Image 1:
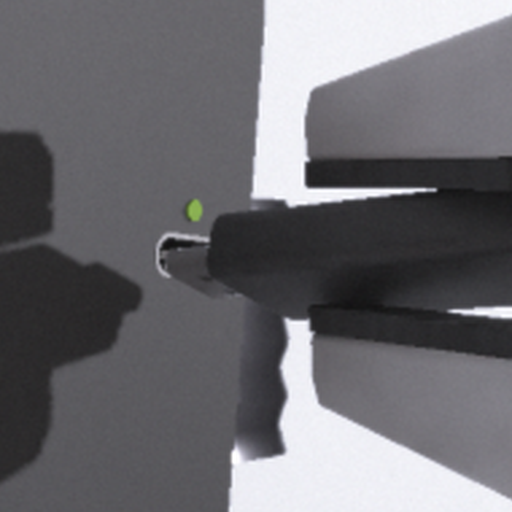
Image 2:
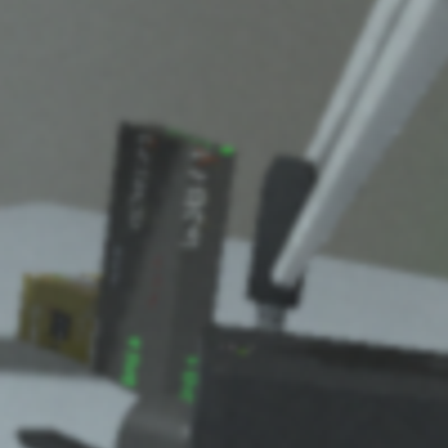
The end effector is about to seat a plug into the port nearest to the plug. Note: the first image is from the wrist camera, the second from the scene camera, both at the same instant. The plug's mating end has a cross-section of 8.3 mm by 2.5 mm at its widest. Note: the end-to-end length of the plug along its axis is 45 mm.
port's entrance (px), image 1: x=188, y=257
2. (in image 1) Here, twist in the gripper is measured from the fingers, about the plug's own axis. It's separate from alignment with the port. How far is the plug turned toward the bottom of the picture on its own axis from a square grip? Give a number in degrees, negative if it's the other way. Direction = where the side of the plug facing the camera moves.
-23.1
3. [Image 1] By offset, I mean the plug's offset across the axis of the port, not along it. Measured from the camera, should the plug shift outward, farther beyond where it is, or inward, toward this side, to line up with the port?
Outward
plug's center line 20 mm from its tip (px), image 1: x=379, y=257
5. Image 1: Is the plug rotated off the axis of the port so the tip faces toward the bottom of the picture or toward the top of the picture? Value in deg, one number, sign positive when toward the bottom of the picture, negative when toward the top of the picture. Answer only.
6.5
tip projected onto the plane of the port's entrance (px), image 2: x=265, y=350
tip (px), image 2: x=268, y=329
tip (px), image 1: x=191, y=274
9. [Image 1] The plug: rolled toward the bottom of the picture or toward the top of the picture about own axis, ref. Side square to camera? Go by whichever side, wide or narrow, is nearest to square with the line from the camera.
up
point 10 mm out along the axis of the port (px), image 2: x=246, y=309
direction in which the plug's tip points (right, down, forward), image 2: [-0.14, 0.95, 0.28]
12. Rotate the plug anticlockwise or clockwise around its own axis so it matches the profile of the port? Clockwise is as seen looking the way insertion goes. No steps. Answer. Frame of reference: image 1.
anticlockwise
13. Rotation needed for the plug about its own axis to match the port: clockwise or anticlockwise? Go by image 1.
anticlockwise
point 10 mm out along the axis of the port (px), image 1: x=274, y=261
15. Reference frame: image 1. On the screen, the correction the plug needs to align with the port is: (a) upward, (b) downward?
(a) upward
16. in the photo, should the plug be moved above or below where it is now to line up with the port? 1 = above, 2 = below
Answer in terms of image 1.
1
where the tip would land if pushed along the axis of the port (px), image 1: x=145, y=271
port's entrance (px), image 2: x=241, y=348
